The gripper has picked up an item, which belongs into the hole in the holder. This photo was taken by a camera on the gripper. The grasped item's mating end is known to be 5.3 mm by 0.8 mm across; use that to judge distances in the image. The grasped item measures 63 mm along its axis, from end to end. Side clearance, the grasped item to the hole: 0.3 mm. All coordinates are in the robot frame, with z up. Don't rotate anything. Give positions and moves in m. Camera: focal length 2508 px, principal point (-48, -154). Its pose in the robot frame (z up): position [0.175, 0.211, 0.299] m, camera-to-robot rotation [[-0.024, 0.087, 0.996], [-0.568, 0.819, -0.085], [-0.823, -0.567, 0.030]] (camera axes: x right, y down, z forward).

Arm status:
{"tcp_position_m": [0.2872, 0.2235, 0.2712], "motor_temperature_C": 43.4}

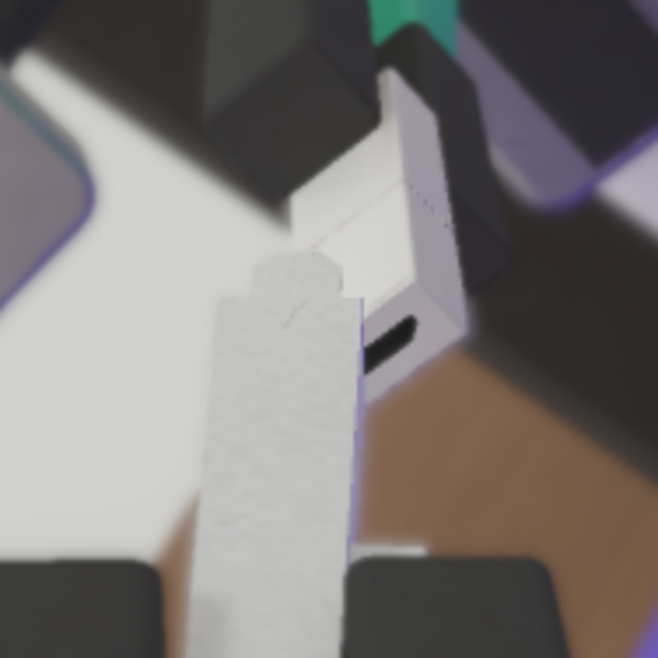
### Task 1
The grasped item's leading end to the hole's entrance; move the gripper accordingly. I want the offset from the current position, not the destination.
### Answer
[0.0074, 0.0018, -0.0090]
